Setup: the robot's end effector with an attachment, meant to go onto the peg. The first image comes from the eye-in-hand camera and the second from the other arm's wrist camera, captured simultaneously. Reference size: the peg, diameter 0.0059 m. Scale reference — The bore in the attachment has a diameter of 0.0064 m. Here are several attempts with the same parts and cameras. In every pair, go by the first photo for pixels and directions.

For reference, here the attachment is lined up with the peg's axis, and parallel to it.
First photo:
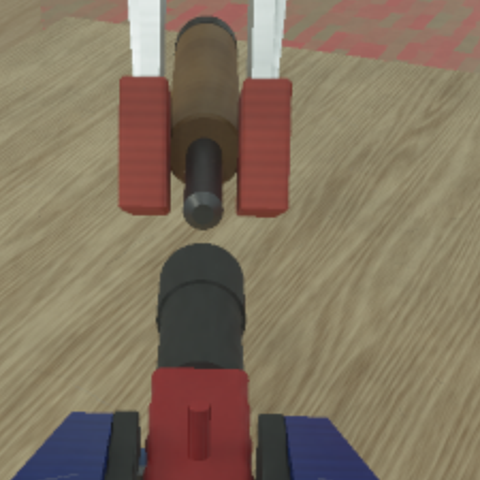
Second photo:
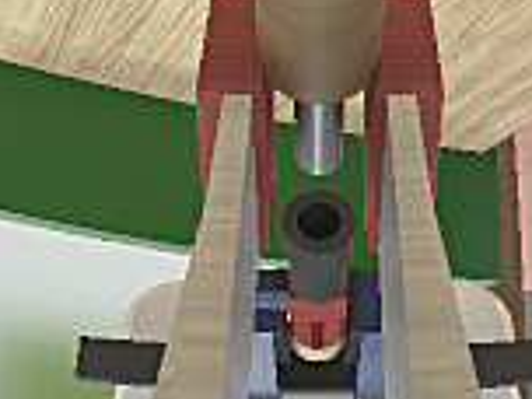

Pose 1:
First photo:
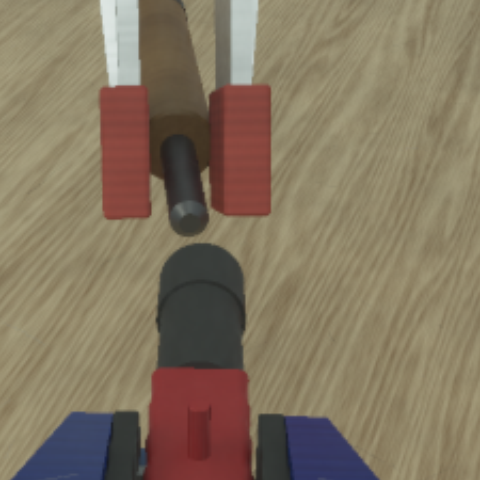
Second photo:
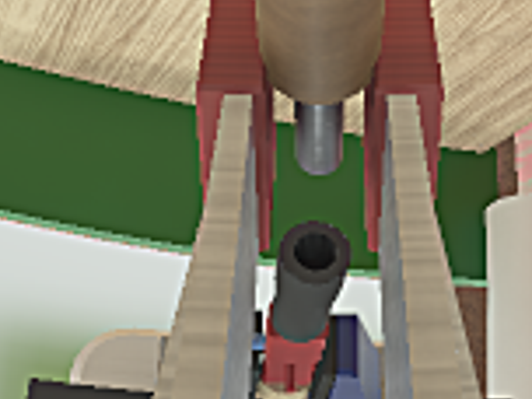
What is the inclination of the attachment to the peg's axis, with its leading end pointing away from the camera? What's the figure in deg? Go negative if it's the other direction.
6

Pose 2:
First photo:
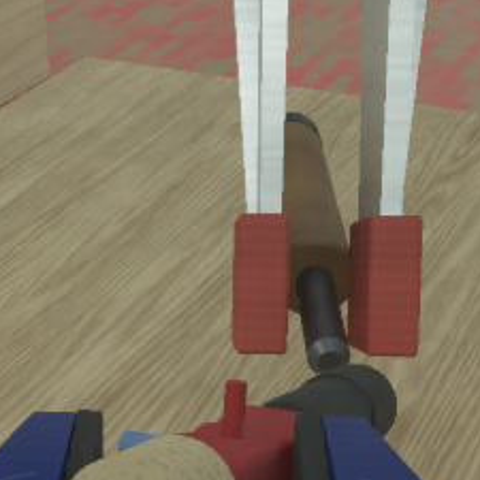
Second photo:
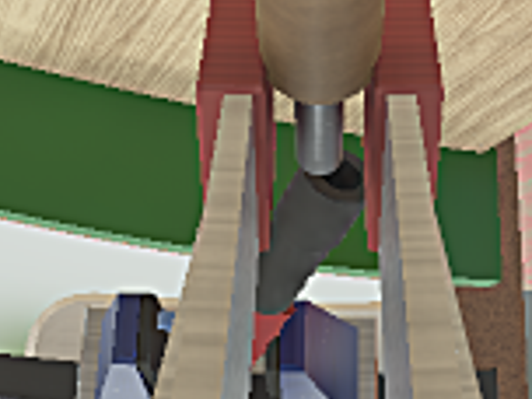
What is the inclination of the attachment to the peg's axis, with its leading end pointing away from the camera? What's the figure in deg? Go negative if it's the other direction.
25

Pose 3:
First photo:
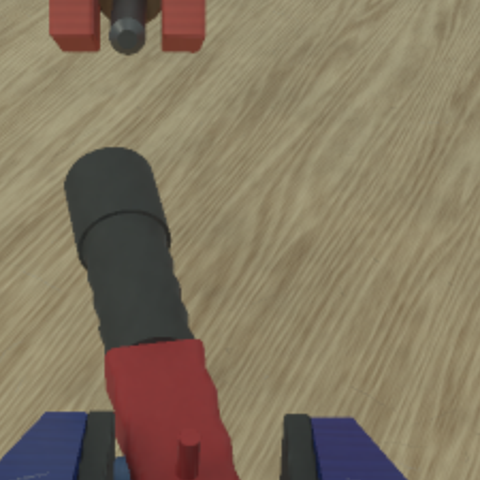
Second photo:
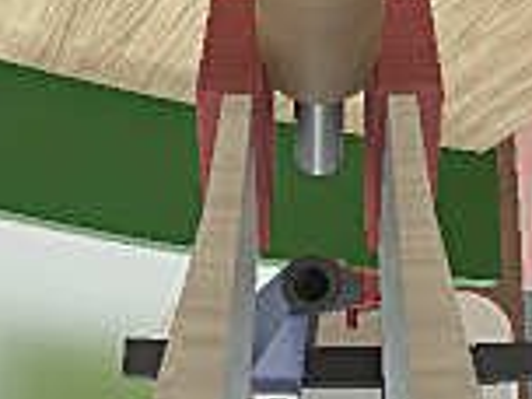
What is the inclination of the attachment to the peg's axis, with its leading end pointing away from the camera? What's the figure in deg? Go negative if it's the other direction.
-15

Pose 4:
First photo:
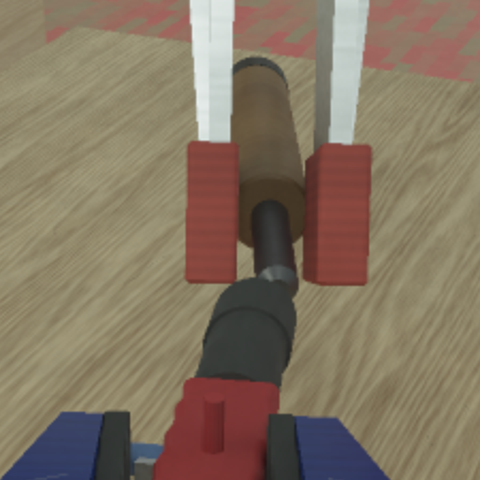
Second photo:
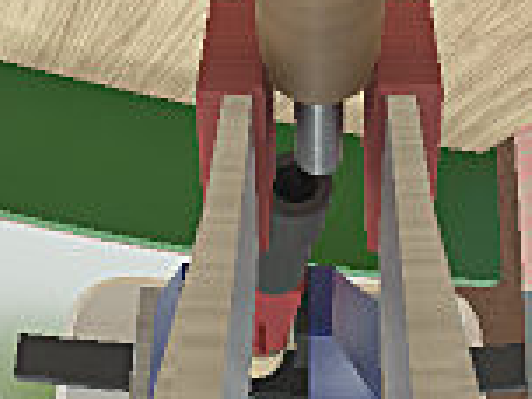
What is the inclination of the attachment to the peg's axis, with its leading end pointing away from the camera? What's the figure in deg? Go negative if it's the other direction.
7
